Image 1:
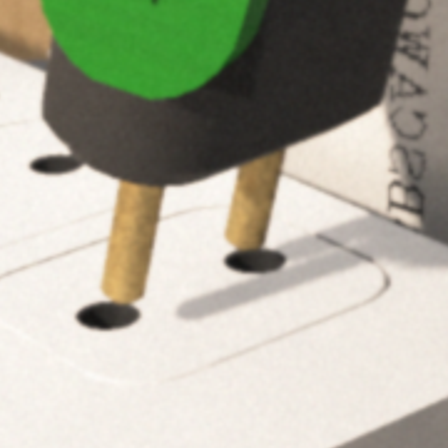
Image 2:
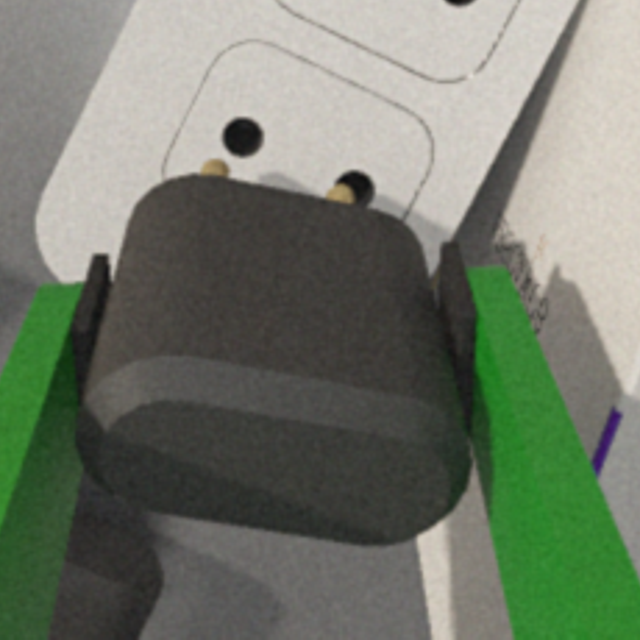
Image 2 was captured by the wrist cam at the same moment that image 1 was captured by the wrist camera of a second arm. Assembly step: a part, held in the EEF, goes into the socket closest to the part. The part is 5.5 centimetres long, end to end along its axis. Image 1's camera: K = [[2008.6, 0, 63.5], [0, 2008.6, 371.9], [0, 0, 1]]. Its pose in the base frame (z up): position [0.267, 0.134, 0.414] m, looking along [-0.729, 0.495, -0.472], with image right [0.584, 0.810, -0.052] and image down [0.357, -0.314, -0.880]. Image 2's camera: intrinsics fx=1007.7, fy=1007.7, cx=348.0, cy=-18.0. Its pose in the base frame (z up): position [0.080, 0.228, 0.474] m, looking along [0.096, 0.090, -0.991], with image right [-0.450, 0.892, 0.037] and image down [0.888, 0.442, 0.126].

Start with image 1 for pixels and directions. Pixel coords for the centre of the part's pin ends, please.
[184, 267]
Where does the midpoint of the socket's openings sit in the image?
[183, 287]
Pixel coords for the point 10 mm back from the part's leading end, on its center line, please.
[203, 177]
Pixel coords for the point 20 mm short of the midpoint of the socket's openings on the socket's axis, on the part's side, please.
[178, 100]
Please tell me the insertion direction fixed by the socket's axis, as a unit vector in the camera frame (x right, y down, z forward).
[0.05, 0.88, 0.47]
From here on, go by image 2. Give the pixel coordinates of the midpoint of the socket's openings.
[298, 164]
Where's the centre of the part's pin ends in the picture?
[278, 182]
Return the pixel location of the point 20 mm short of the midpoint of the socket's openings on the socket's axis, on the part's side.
[297, 209]
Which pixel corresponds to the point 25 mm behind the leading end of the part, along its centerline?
[278, 285]
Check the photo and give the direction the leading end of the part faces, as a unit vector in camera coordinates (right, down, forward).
[-0.07, -0.33, 0.94]
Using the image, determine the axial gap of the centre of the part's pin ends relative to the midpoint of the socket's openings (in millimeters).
3.8 mm
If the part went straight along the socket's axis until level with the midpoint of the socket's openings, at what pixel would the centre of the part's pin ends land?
[278, 174]
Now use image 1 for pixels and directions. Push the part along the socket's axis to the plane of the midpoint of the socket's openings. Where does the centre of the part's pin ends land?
[185, 302]
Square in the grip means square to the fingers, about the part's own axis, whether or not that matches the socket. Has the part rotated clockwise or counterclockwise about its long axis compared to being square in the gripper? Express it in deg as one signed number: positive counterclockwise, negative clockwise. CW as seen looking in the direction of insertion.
-16
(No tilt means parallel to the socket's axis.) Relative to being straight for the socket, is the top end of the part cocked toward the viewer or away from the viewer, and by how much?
Toward the viewer, 4°
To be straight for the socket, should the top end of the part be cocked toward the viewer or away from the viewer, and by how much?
Away from the viewer, 4°
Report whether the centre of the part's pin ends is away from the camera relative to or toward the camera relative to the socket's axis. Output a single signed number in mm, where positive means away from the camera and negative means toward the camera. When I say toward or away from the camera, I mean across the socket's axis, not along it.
-3.5
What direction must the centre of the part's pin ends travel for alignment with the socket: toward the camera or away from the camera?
Away
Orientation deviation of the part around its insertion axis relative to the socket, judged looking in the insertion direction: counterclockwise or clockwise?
counterclockwise
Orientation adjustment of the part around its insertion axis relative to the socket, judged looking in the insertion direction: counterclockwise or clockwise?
clockwise
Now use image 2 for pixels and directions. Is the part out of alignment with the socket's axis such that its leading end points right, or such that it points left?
Left
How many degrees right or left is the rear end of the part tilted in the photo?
3° right.
